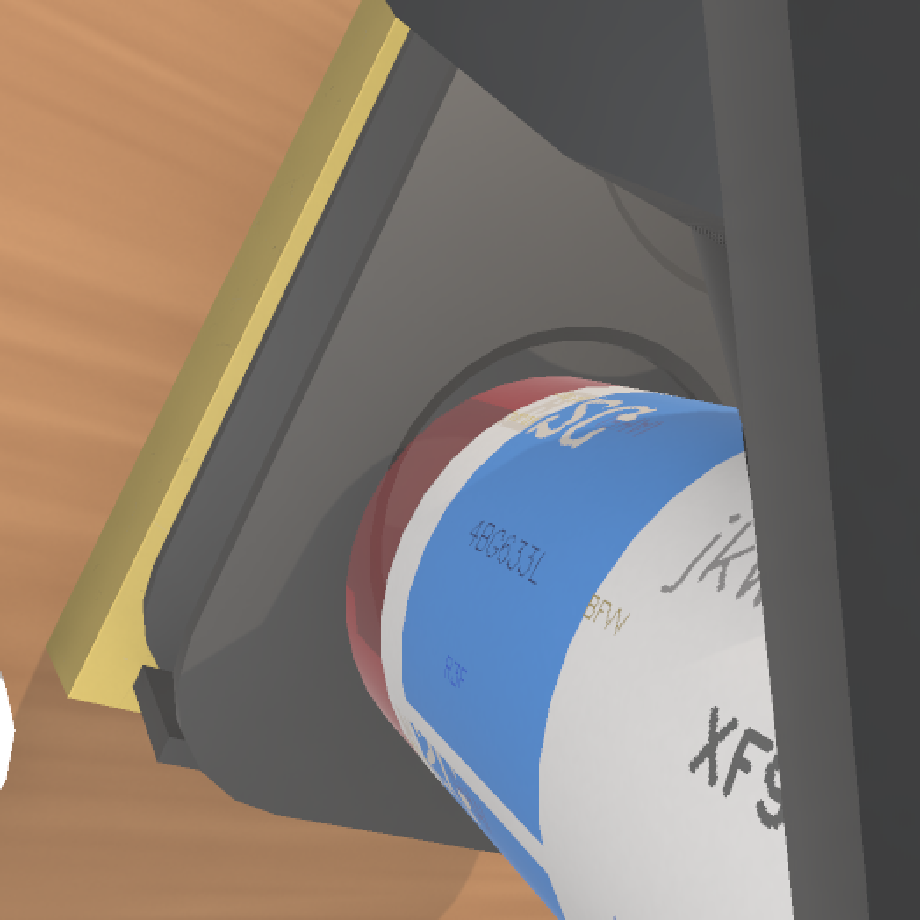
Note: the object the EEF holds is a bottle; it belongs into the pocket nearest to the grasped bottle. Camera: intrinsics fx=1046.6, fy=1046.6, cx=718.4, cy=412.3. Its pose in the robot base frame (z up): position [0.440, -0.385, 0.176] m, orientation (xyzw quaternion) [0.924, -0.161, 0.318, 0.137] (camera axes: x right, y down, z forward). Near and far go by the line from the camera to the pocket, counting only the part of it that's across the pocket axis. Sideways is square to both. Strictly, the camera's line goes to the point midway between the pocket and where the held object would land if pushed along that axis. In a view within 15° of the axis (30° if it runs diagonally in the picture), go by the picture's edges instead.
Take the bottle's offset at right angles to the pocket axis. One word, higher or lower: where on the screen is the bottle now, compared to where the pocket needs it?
lower
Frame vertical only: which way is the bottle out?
Toward the bottom
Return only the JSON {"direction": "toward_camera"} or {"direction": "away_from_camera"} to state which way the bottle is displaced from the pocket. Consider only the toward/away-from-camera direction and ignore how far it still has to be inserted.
{"direction": "toward_camera"}
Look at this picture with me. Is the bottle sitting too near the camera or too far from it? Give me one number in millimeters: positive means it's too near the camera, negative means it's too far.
+8.0 mm
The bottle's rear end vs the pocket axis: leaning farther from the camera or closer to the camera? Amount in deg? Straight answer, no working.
0 degrees
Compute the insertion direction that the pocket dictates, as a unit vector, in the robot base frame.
[0.07, -0.07, -1.00]
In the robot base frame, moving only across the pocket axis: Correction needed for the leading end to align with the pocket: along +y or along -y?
-y
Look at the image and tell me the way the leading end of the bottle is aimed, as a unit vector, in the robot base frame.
[0.07, -0.07, -1.00]
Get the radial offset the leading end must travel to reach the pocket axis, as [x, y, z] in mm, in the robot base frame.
[9.9, -2.2, 0.8]
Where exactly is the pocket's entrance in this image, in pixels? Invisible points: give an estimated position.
(581, 535)
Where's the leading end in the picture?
(542, 570)
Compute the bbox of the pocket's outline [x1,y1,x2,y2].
[386, 341, 739, 725]
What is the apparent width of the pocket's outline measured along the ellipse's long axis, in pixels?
395
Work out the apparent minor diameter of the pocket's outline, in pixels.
338
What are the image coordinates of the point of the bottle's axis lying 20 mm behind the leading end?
(622, 615)
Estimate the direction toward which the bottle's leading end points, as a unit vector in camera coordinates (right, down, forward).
[-0.56, -0.12, 0.82]
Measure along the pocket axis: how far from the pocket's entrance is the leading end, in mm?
9.4 mm
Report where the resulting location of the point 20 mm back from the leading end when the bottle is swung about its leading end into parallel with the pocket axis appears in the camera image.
(622, 615)
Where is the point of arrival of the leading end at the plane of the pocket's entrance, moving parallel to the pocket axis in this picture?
(511, 553)
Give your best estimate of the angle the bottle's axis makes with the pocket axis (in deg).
0
